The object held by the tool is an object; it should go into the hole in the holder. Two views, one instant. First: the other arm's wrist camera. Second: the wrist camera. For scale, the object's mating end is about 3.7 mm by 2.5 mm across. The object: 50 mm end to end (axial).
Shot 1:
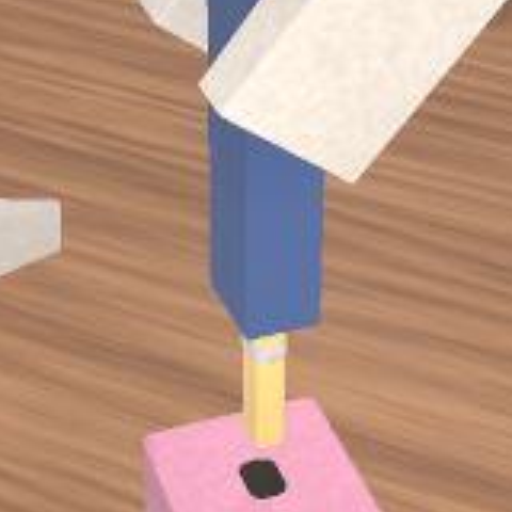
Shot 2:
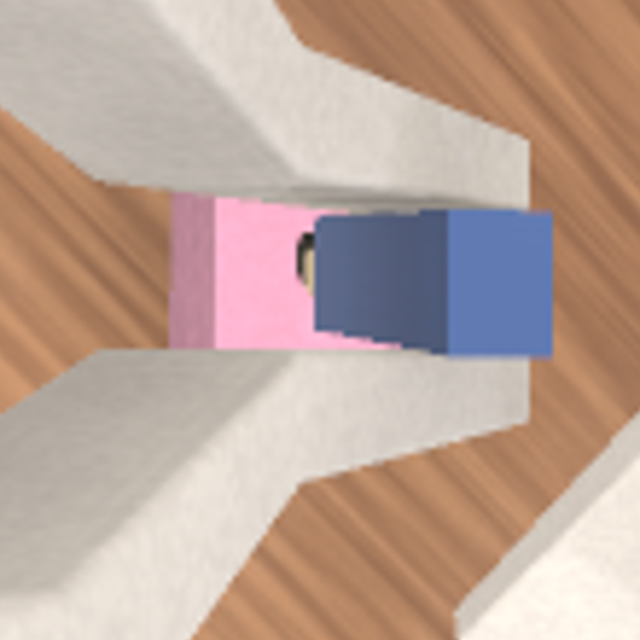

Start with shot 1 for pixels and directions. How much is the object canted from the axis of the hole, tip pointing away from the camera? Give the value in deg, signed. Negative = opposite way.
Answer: -2

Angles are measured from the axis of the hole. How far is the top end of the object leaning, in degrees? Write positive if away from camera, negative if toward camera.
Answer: +2°

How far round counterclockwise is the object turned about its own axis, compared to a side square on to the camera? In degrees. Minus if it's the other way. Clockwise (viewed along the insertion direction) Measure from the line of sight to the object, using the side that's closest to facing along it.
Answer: 22
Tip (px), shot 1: (263, 431)
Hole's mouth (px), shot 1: (262, 478)
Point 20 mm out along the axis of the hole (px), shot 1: (267, 265)
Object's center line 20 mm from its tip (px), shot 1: (264, 206)
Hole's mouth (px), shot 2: (318, 259)
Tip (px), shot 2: (322, 272)
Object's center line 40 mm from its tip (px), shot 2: (454, 280)
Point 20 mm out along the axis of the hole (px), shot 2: (375, 248)
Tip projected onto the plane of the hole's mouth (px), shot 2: (312, 273)
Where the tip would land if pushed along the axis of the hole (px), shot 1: (262, 468)
